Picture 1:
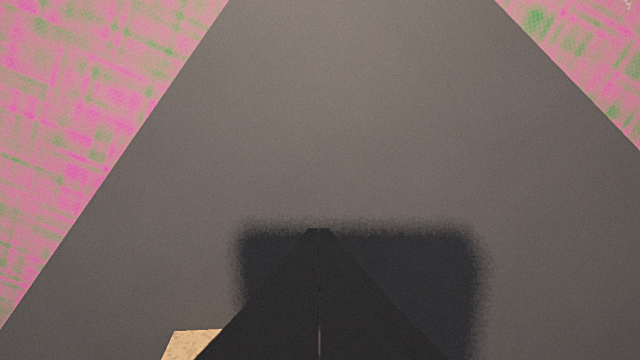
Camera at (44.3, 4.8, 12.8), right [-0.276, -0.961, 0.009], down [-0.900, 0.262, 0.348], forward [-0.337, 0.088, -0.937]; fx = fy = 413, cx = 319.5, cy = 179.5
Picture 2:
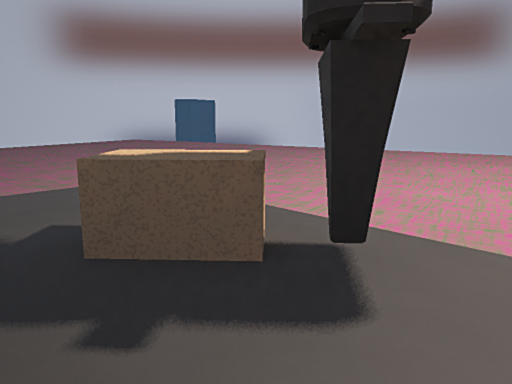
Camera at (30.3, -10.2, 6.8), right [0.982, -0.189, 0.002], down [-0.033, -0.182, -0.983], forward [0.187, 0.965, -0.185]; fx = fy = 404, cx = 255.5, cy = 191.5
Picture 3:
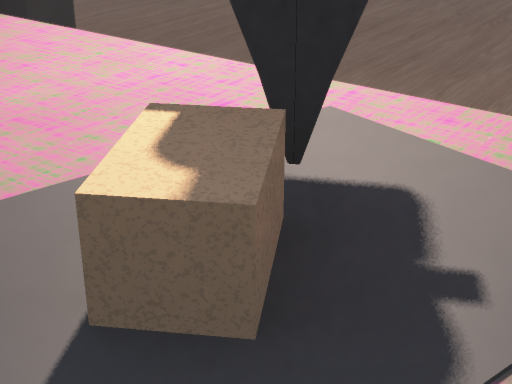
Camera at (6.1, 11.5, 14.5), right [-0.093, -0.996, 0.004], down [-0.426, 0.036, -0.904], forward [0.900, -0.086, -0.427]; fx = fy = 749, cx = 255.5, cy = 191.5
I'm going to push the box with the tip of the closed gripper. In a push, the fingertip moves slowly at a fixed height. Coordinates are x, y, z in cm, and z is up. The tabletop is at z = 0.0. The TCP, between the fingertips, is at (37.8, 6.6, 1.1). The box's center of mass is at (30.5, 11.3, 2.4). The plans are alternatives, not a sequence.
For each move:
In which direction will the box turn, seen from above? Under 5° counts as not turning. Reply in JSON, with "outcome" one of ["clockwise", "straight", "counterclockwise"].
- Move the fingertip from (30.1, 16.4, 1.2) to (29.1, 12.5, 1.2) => {"outcome": "counterclockwise"}
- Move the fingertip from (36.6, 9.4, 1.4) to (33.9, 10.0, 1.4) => {"outcome": "straight"}
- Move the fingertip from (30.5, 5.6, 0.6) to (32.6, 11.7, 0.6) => {"outcome": "counterclockwise"}
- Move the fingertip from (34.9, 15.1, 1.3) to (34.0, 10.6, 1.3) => {"outcome": "clockwise"}
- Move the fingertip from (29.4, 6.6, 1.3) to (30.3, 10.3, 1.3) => {"outcome": "straight"}
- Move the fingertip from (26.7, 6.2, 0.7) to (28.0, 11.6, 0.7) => {"outcome": "clockwise"}
